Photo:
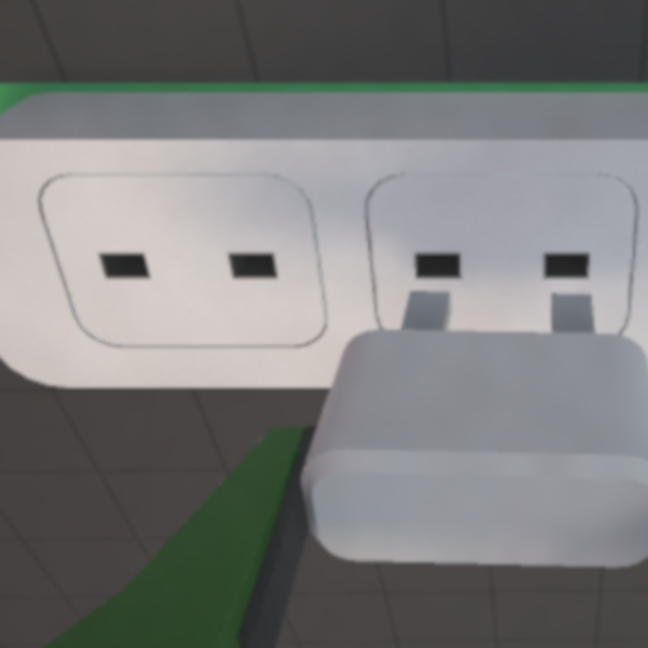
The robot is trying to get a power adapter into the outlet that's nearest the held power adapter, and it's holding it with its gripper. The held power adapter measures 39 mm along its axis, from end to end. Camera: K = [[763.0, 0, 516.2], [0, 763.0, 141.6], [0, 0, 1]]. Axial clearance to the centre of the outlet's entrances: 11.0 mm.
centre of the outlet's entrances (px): (502, 266)
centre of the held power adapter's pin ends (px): (500, 300)
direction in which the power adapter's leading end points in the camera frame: [0.03, -0.44, 0.90]
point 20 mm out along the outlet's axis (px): (499, 345)
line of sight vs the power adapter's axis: 38°
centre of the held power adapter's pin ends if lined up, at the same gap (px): (500, 306)
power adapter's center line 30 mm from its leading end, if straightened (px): (496, 455)
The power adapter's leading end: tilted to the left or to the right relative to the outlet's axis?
right
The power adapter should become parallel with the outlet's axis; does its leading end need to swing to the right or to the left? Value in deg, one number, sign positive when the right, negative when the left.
-2
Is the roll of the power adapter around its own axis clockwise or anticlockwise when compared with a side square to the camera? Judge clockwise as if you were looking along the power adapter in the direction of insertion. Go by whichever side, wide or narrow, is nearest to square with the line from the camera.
anticlockwise
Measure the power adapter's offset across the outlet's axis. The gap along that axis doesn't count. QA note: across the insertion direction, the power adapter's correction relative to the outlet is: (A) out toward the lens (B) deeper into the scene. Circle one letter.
B
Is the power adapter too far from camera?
No
